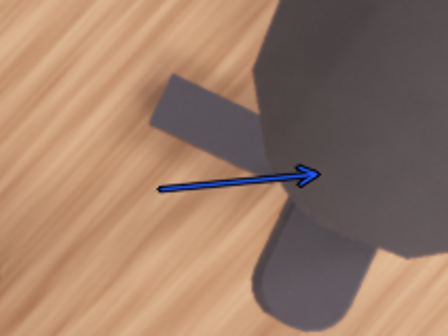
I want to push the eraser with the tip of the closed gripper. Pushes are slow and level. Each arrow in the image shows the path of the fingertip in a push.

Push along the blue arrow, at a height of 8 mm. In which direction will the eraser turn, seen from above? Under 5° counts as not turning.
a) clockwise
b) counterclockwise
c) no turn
b

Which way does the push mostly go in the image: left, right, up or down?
right
